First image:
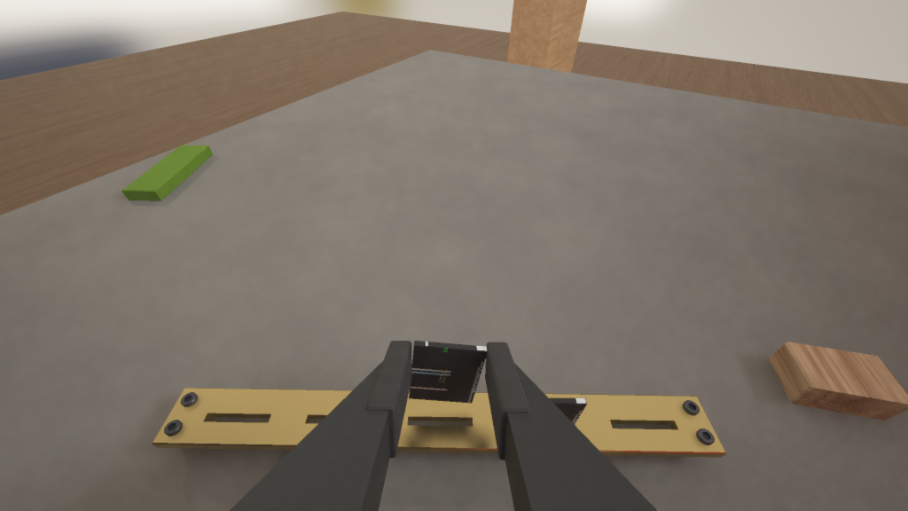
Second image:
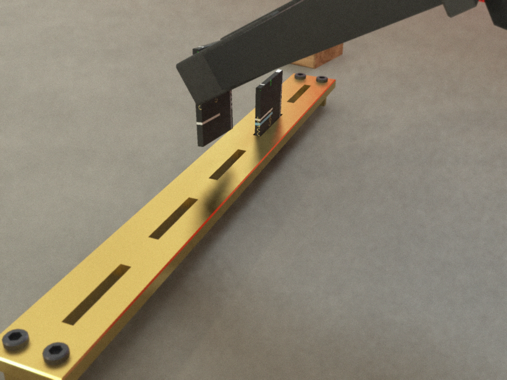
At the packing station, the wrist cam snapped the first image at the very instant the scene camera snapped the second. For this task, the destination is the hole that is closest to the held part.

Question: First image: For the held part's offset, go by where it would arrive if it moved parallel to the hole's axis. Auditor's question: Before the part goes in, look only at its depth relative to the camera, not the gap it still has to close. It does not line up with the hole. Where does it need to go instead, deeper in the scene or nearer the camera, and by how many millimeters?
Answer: Nearer the camera, 5 mm
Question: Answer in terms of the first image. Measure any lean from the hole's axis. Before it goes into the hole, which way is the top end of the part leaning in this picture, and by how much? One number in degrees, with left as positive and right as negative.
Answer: -7°
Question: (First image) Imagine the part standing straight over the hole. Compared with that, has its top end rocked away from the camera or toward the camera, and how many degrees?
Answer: Away from the camera, 5 degrees.
